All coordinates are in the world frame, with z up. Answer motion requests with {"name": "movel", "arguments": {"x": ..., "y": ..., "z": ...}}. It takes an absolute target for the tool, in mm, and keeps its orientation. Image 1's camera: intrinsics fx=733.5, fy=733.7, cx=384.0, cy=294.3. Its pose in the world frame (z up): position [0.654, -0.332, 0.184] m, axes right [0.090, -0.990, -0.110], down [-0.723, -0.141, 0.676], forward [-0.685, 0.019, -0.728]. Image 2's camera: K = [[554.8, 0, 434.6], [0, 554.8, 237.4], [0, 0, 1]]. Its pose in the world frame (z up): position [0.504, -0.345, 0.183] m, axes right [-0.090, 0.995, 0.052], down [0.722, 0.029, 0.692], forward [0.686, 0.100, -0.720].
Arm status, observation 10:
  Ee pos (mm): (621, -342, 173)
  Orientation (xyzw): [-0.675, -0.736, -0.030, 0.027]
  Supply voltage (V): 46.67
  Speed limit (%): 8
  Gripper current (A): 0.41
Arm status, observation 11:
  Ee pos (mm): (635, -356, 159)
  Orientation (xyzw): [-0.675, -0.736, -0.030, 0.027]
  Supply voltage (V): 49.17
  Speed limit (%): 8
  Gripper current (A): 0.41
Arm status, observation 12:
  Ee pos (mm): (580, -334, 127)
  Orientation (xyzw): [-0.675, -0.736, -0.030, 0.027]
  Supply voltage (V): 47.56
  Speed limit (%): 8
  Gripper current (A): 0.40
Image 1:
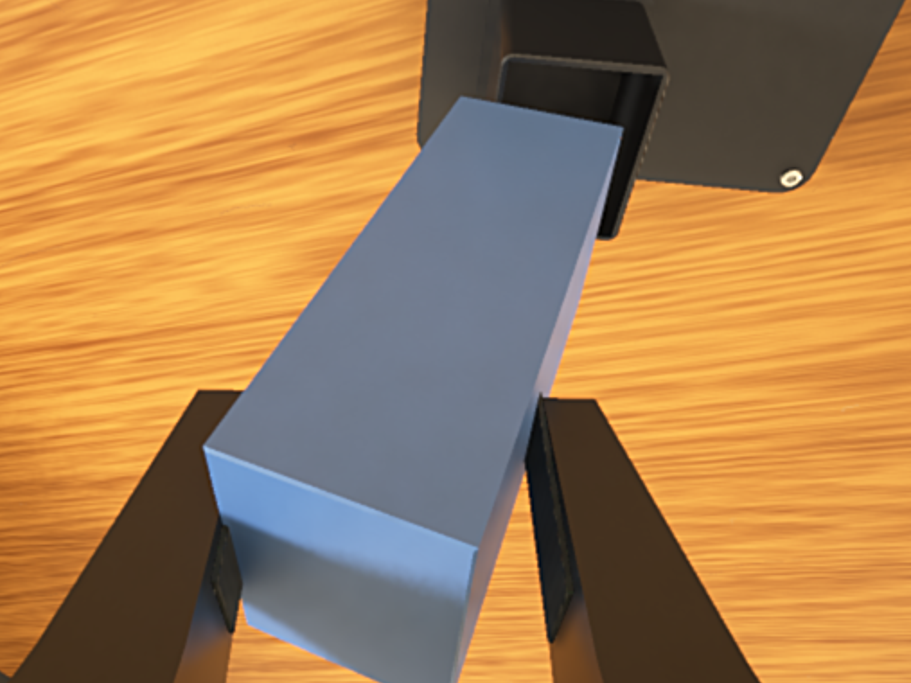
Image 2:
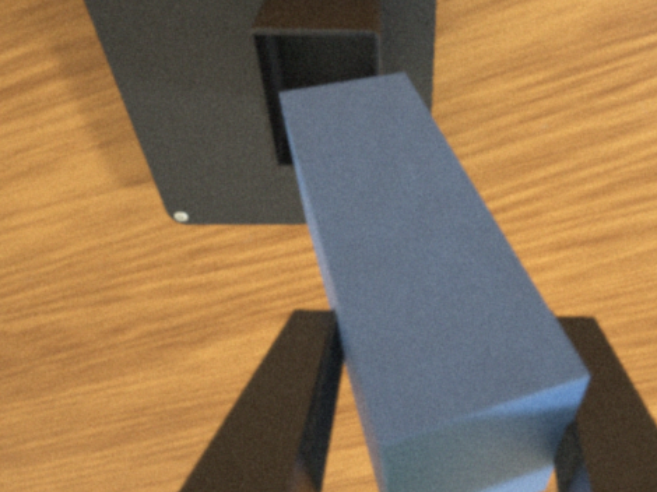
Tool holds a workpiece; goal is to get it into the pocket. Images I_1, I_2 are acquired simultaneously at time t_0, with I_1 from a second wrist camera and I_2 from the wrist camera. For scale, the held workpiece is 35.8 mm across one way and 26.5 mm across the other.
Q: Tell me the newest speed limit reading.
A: 8%
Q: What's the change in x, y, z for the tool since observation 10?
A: (-41, 8, -46)
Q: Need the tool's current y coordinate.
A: -334 mm
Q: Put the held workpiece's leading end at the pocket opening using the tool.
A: {"name": "movel", "arguments": {"x": 579, "y": -342, "z": 109}}
